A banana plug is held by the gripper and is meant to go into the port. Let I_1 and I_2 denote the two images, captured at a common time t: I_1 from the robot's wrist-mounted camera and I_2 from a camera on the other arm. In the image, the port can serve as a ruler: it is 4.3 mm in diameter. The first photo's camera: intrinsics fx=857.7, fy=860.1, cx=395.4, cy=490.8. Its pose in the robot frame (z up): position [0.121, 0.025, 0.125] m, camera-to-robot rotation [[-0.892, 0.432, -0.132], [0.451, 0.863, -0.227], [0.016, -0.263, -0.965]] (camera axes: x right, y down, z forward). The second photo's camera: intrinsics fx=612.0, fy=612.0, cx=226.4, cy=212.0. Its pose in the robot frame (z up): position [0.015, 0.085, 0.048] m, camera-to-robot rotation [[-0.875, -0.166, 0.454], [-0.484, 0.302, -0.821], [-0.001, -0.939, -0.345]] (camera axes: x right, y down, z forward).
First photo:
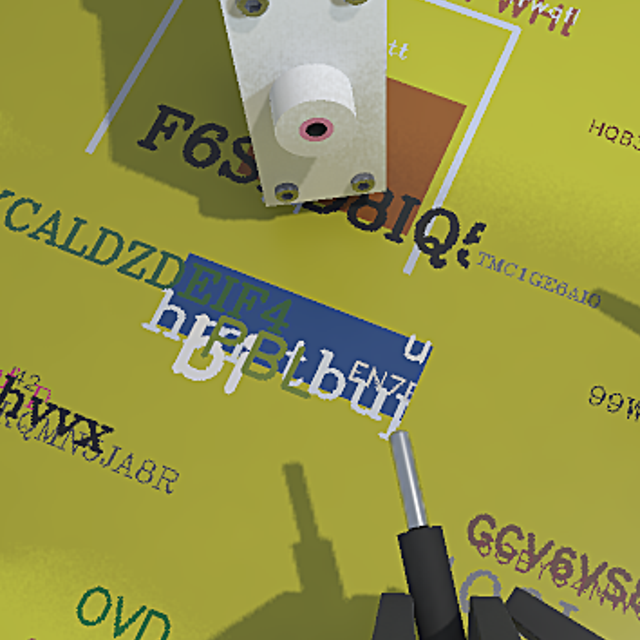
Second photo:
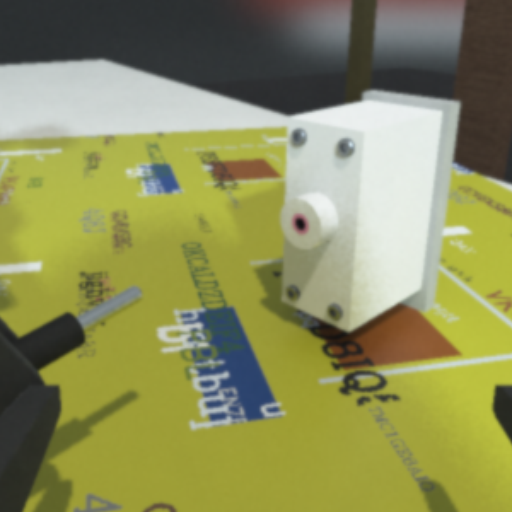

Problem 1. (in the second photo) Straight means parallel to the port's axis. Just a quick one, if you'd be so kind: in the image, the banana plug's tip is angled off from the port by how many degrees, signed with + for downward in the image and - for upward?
-7°
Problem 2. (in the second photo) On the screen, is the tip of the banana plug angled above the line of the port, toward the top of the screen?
Yes
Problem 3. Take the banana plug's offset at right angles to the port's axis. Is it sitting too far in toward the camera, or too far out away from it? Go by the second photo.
Too far in toward the camera
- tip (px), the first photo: (398, 431)
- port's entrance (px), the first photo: (316, 129)
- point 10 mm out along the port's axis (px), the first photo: (323, 172)
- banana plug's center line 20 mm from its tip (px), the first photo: (421, 541)
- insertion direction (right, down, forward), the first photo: [-0.16, -0.95, 0.26]
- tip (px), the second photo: (138, 292)
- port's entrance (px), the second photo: (300, 224)
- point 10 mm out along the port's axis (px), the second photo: (278, 232)
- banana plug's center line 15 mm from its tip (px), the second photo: (86, 322)
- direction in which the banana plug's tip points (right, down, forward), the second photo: [0.69, -0.35, 0.64]
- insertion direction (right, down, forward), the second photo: [0.73, -0.24, 0.64]
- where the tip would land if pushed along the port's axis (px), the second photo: (315, 223)
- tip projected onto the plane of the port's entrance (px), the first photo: (345, 119)
